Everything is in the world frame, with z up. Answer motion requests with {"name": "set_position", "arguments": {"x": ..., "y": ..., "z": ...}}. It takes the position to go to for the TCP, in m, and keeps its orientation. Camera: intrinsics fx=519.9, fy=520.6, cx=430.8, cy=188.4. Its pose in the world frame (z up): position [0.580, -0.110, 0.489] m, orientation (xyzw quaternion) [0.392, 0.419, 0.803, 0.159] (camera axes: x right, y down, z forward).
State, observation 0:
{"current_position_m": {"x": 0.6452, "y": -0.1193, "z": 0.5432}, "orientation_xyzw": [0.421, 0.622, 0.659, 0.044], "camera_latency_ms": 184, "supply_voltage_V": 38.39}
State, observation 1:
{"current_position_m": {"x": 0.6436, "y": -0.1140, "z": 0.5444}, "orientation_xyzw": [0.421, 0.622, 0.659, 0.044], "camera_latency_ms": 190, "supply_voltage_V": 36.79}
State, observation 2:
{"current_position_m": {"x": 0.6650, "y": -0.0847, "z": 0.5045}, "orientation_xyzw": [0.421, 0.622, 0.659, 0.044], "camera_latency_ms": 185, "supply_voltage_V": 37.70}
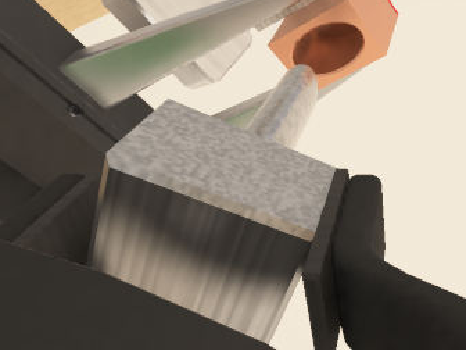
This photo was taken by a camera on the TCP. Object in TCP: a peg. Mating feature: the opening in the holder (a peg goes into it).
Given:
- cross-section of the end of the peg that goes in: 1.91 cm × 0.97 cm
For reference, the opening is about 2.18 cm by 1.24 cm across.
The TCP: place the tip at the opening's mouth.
{"name": "set_position", "arguments": {"x": 0.6725, "y": -0.0643, "z": 0.4993}}
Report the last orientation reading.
[0.421, 0.622, 0.659, 0.044]
